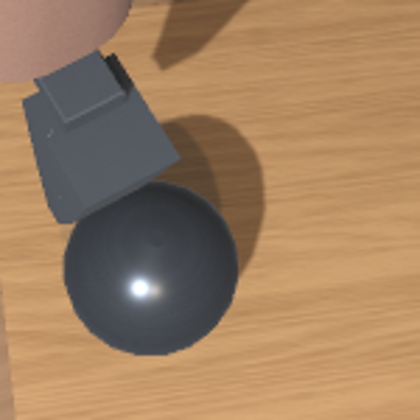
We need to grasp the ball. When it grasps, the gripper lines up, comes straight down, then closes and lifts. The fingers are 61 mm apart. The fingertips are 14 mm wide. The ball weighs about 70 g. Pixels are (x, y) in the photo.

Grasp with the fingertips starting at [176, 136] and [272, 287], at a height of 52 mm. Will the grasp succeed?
No.
